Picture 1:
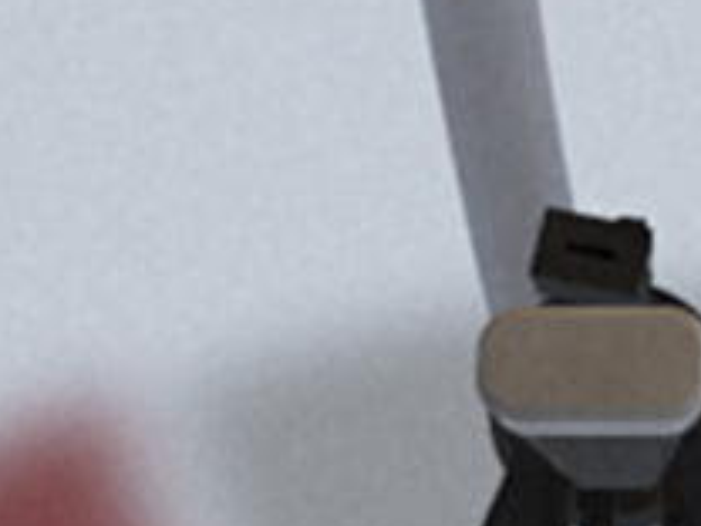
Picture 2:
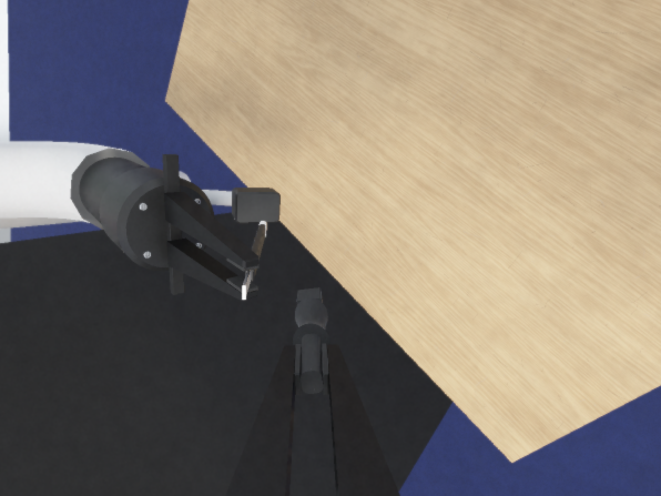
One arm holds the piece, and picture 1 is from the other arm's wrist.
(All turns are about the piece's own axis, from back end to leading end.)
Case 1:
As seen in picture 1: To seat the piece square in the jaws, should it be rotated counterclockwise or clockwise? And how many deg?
6° counterclockwise
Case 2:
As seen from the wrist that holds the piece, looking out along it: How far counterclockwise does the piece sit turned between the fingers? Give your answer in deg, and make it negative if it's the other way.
6
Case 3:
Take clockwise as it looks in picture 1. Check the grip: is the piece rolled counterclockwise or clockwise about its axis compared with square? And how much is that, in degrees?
6° clockwise
